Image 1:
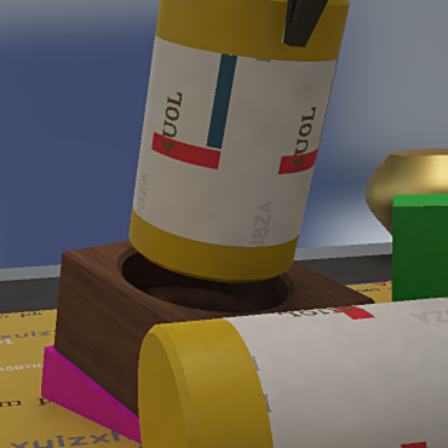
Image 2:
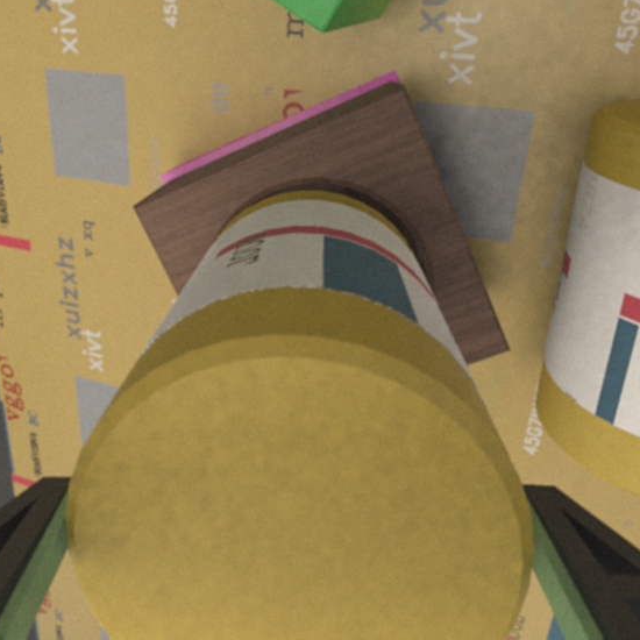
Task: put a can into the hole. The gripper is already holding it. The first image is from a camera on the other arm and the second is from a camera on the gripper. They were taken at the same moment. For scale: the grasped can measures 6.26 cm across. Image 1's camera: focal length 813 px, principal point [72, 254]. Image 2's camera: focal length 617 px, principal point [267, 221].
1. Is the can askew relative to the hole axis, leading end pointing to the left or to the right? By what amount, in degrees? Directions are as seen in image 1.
1 deg left

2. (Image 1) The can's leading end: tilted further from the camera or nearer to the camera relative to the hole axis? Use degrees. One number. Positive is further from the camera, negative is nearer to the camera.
1

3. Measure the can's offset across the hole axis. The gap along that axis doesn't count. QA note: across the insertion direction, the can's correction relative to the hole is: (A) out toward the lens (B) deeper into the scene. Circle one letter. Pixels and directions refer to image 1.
A

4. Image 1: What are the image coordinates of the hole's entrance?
[204, 273]

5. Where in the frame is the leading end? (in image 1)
[209, 249]

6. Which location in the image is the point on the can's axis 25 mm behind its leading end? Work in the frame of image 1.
[220, 188]

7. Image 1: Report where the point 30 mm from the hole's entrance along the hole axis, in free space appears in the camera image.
[216, 199]

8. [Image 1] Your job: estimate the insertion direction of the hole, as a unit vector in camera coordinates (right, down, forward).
[-0.09, 0.92, 0.38]

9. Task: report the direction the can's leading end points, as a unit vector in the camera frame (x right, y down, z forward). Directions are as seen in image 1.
[-0.10, 0.92, 0.39]

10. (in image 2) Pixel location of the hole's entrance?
[317, 290]

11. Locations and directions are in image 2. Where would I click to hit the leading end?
[309, 297]

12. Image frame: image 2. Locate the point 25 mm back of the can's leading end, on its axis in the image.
[307, 334]

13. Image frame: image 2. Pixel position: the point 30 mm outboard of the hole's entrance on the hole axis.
[313, 332]

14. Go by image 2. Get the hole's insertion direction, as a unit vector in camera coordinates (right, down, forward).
[0.11, -0.25, 0.96]

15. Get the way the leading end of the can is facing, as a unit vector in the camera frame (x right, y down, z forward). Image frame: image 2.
[0.09, -0.24, 0.97]

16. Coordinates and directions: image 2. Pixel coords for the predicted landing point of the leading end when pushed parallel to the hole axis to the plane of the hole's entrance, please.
[311, 286]

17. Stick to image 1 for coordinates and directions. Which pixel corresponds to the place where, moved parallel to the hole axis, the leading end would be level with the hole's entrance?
[206, 271]
